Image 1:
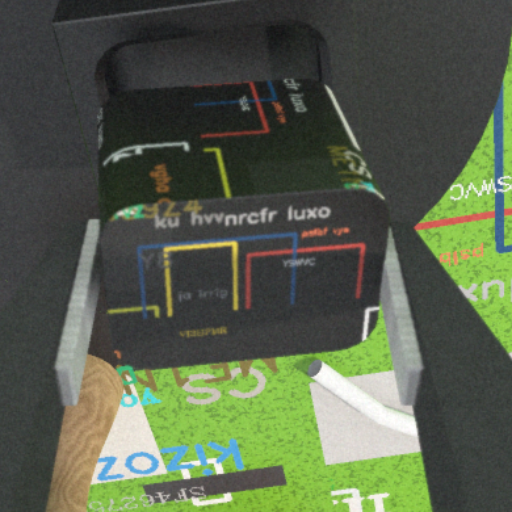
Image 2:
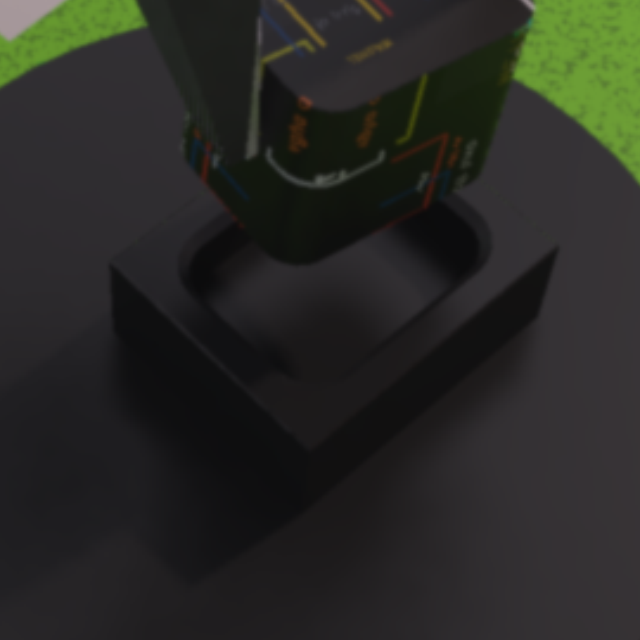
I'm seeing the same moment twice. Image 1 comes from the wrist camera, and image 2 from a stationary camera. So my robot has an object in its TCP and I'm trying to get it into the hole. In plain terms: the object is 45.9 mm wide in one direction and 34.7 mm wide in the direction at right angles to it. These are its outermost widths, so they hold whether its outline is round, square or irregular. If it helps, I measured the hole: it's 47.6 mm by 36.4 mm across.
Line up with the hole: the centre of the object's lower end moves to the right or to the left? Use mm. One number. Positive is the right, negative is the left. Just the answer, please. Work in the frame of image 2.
2.5
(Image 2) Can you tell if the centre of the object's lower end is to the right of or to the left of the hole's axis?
left
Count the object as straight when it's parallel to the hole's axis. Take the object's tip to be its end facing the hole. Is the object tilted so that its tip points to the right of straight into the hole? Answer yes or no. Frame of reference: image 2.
no
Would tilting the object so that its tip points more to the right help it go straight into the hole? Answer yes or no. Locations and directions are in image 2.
yes
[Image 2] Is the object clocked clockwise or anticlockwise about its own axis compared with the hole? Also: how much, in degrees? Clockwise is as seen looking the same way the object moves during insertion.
7° clockwise
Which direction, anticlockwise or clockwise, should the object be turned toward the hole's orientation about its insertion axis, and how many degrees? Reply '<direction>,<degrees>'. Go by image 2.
anticlockwise,7
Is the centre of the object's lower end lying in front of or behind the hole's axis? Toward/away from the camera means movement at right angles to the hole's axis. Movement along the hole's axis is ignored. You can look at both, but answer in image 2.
behind
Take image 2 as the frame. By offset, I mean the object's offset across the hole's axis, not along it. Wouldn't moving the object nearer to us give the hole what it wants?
Yes
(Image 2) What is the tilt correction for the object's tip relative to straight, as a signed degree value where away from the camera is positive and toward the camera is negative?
+5°
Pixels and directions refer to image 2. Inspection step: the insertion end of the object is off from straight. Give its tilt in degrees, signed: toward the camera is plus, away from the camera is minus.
5°
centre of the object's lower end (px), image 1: (219,162)
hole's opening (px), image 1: (218,113)
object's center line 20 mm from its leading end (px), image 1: (232,221)
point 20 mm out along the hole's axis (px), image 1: (220,161)
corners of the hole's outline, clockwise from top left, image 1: (96,53), (318,23), (329,167), (131,191)
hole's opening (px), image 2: (335,252)
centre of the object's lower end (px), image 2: (333,154)
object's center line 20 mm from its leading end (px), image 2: (352,73)
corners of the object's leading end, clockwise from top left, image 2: (165,138), (376,40), (499,169), (286,279)
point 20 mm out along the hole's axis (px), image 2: (344,188)
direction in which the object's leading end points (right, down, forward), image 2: [-0.11, 0.57, 0.82]
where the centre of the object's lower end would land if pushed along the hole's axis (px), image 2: (323,239)
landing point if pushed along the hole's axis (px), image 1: (217,99)
